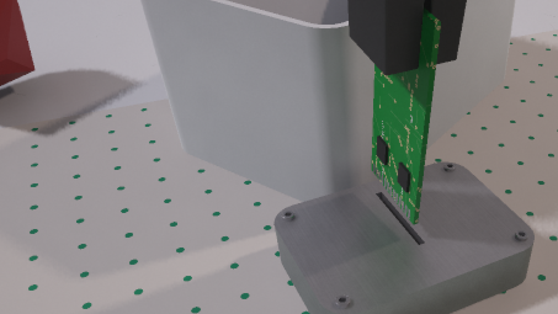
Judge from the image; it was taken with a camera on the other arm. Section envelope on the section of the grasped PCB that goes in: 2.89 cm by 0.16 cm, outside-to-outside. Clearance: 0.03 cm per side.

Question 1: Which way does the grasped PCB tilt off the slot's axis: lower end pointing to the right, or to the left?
Left
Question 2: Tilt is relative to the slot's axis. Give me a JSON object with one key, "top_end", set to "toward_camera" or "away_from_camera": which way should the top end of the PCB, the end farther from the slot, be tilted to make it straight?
{"top_end": "away_from_camera"}
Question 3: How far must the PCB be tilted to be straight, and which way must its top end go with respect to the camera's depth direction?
4 degrees, top end away from the camera
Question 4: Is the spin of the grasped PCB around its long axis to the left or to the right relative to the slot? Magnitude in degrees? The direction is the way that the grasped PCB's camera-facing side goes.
0°
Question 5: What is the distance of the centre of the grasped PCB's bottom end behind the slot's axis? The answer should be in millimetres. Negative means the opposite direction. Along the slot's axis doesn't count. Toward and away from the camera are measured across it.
3
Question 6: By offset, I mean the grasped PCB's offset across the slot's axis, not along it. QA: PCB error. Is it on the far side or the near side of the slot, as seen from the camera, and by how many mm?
Far side, 3 mm
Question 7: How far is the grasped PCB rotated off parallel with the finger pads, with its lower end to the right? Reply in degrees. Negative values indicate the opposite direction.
-1
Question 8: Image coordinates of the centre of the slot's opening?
[399, 217]
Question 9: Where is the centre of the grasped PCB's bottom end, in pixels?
[393, 195]
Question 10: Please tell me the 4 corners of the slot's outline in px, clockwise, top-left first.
[375, 193], [381, 191], [425, 242], [418, 245]
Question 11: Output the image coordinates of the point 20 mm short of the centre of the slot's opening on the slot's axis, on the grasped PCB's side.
[399, 164]
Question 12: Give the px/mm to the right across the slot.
3.1
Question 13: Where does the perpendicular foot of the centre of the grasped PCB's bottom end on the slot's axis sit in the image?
[399, 202]
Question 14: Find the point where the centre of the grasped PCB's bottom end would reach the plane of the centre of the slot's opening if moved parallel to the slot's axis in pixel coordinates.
[393, 210]
